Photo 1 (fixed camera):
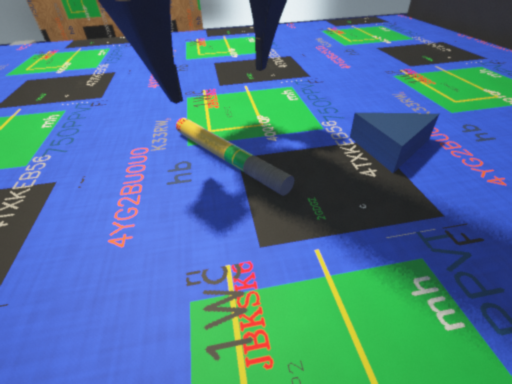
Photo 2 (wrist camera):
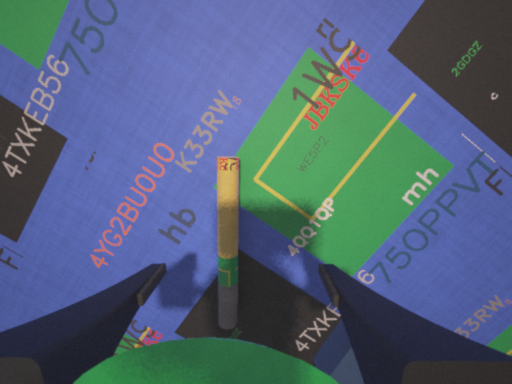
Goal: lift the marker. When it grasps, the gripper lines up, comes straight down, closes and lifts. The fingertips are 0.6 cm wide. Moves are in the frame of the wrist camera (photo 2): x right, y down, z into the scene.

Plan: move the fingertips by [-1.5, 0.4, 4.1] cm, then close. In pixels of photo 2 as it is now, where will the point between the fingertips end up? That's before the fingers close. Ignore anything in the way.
[225, 253]

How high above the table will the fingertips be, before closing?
2.0 cm

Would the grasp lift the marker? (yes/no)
no
